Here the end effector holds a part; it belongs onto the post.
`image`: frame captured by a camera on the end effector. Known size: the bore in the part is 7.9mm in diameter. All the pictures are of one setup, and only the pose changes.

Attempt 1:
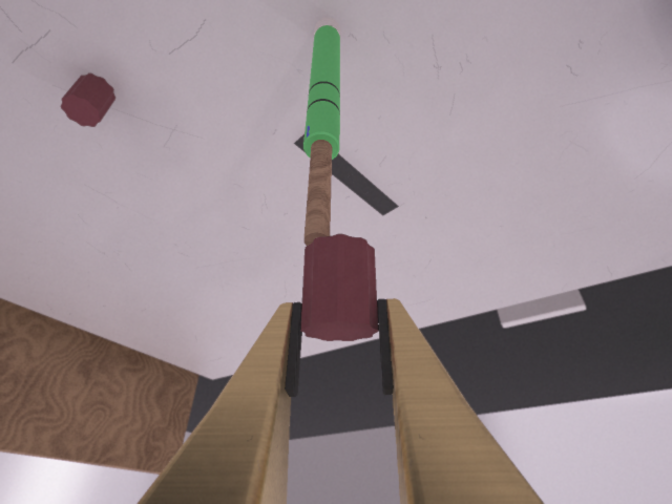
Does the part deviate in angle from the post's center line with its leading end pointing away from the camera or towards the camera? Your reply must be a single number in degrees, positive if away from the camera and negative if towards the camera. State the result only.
-10.5

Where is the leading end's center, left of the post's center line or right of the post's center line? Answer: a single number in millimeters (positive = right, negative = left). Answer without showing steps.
7
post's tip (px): [316, 241]
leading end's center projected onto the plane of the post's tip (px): [339, 240]
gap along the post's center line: 4 mm

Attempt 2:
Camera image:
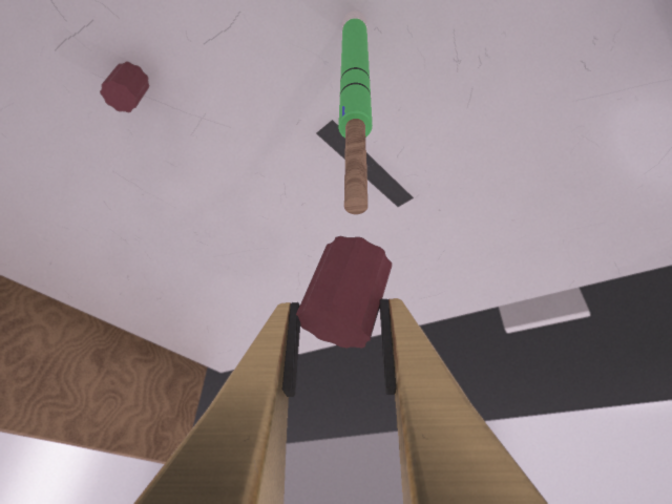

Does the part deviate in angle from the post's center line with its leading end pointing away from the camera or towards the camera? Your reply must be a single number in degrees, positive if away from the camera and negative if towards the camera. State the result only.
-1.5

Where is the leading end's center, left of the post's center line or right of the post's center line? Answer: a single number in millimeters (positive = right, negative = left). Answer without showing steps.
1
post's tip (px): [356, 206]
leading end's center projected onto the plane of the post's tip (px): [357, 210]
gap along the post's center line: 19 mm

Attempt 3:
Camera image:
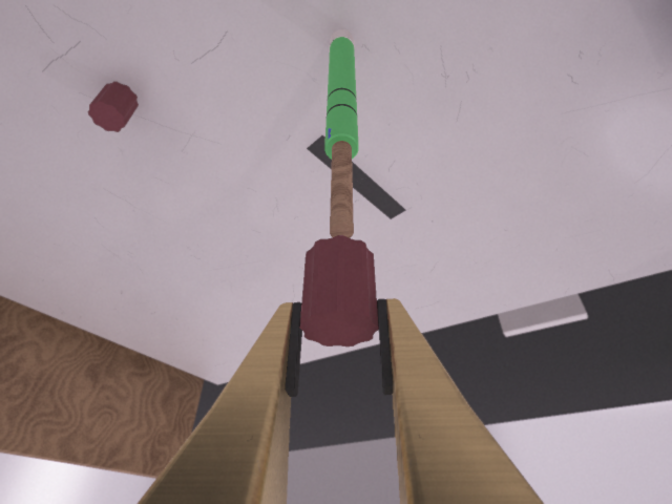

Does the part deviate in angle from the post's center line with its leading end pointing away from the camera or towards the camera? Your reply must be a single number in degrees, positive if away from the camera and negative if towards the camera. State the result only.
0.0

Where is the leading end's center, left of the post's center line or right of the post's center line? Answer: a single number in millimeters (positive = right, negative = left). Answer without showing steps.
-1
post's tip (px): [341, 232]
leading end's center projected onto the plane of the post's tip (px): [339, 228]
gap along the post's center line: 11 mm

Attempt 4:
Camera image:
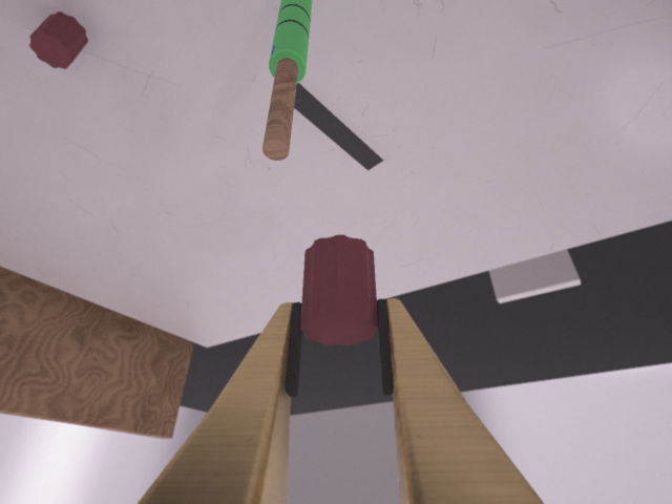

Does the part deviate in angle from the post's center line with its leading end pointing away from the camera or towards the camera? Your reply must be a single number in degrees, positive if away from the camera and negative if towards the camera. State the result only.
0.0

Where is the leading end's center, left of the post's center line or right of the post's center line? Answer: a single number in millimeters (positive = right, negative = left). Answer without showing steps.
20
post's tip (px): [275, 150]
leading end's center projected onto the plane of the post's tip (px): [339, 193]
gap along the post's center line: 24 mm
